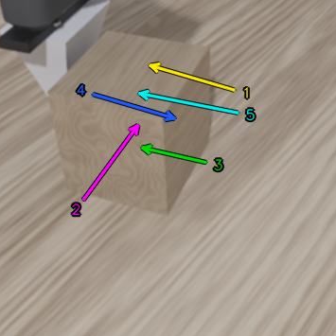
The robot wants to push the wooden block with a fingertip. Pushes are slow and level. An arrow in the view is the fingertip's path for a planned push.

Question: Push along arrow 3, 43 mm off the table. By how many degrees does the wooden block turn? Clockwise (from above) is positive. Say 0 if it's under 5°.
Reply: 17
